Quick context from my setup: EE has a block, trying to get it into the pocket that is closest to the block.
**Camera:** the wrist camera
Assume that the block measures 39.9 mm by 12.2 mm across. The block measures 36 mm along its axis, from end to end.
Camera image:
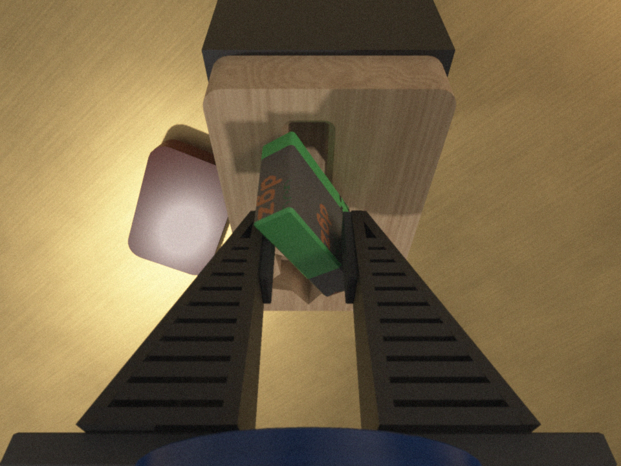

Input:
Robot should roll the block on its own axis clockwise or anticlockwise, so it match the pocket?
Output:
clockwise
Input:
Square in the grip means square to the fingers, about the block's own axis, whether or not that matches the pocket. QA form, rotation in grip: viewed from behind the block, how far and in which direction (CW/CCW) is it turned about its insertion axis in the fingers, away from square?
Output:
31° CCW
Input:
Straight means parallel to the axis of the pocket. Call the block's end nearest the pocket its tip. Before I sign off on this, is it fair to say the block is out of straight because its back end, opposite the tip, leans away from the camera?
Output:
No
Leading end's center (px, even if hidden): (309, 179)
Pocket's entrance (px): (308, 174)
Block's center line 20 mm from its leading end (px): (309, 220)
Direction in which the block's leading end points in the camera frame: [-0.01, -0.74, 0.68]
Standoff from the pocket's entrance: 2.4 mm
